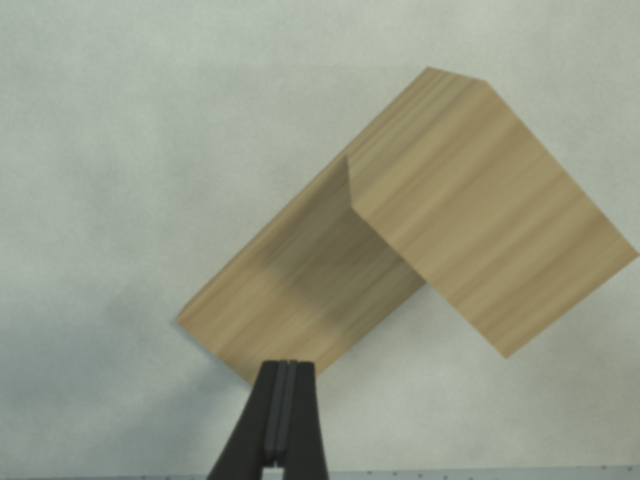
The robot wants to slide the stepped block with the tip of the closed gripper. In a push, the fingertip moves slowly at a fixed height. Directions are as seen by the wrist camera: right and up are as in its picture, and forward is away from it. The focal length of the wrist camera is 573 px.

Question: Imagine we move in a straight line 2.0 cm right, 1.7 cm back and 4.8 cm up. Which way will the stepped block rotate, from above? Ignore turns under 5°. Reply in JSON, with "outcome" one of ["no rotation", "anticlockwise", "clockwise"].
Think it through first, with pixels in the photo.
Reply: The push goes from [288, 367] to [375, 167].
In the photo, it goes mostly up.
The center of mass is at [409, 220]. Projected to the push's height, it's at [421, 252].
The push's line passes left of the center of mass.
Pushing up, left of the center of mass, turns it clockwise.
Answer: {"outcome": "clockwise"}

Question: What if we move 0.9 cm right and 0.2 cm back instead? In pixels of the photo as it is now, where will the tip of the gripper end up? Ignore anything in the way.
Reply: [325, 369]

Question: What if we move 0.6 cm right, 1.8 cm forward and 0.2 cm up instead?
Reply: [312, 347]

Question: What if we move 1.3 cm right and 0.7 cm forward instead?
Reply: [341, 360]

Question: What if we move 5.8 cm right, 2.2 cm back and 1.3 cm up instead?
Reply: [554, 330]
